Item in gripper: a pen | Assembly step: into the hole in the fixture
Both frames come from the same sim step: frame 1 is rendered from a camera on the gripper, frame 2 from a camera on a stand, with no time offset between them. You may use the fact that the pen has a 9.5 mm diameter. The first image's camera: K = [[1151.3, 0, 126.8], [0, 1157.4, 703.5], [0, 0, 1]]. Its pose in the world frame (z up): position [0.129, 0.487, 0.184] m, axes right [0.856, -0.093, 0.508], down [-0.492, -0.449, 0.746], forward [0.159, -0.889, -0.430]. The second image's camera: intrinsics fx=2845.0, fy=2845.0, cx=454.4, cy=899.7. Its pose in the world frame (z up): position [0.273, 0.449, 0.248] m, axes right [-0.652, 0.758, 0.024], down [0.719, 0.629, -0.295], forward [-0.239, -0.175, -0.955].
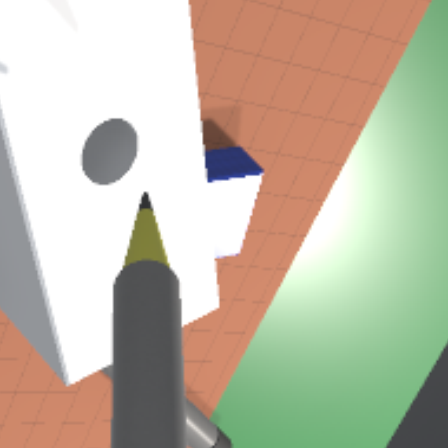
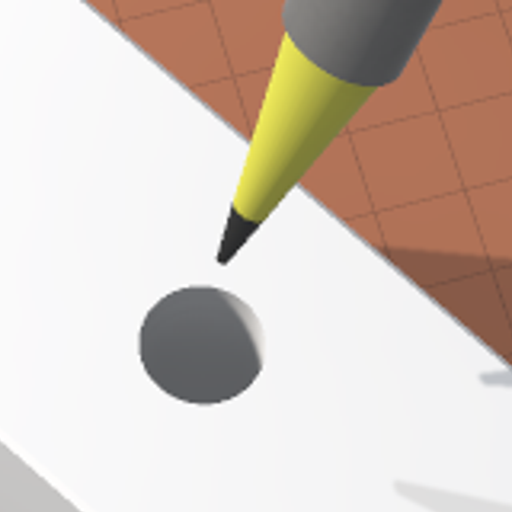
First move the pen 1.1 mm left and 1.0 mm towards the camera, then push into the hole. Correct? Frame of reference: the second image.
No. Tilt the pen's rear end 19° left and 23° towards the camera, pivoting on its leading end. Then make that move, and slide it straight in.
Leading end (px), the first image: (145, 194)
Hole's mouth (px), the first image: (110, 152)
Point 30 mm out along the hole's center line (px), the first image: (211, 244)
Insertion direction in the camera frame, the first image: [-0.49, -0.69, 0.53]
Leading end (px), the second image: (221, 260)
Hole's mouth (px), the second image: (202, 344)
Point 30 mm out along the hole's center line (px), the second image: (212, 170)
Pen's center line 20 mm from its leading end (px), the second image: (328, 66)
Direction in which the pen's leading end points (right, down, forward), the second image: [-0.44, 0.53, 0.72]
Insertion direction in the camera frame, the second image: [-0.11, 0.22, 0.97]
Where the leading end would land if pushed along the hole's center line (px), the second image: (216, 334)
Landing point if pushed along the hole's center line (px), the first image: (101, 155)
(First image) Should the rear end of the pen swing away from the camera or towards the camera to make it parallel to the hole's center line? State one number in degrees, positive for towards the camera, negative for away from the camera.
-19
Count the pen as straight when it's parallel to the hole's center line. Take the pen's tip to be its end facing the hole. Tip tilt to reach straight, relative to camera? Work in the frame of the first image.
19° toward the camera.
